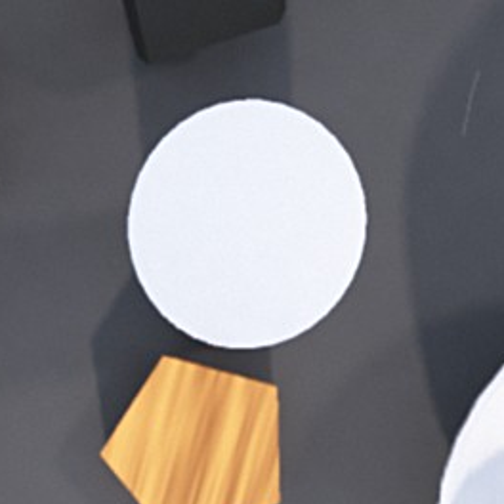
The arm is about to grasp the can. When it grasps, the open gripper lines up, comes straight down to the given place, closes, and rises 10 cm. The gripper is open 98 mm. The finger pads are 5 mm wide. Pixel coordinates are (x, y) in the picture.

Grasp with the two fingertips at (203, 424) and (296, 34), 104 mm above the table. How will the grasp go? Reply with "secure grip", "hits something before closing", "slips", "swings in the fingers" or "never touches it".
secure grip
